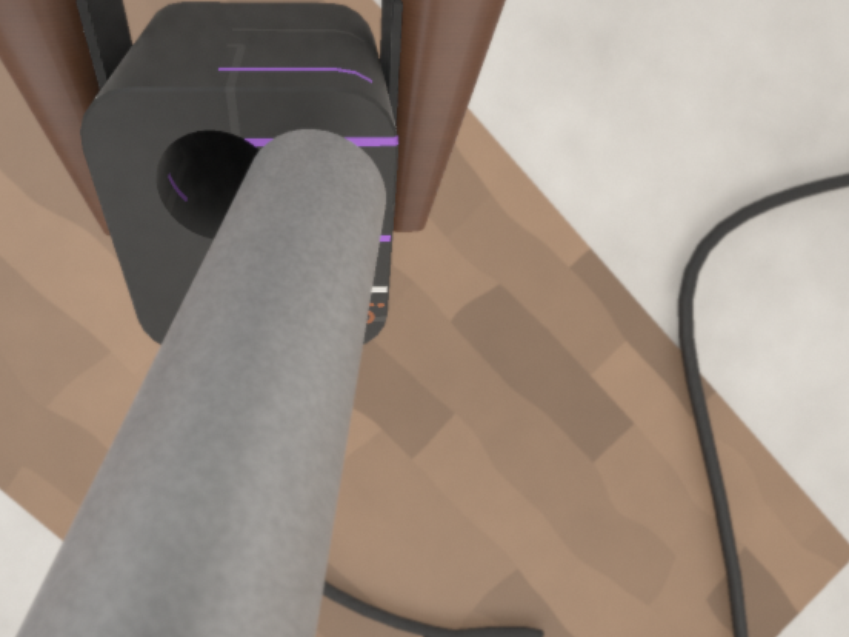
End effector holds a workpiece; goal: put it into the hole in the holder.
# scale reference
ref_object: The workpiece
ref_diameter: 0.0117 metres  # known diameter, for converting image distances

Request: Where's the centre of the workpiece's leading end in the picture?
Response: (316, 196)
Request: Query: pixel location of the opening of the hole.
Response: (219, 189)
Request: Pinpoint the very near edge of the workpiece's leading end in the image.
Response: (329, 132)
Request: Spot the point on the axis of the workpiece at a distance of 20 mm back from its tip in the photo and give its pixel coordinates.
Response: (260, 373)
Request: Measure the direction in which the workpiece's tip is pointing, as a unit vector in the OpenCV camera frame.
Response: [0.12, -0.71, 0.69]
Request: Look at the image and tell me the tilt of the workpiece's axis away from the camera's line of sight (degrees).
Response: 33.2
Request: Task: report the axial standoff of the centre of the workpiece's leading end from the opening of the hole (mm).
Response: 9
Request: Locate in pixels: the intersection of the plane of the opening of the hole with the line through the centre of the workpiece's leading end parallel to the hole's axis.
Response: (316, 149)
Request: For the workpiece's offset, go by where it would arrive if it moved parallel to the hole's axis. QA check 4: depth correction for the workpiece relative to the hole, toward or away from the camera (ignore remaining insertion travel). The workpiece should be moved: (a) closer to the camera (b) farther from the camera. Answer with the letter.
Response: b
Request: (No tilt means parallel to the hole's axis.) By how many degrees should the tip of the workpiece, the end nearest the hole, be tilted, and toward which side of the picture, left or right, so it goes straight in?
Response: 9.3° to the left
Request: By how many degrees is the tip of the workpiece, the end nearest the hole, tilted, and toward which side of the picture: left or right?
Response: 9.3° to the right
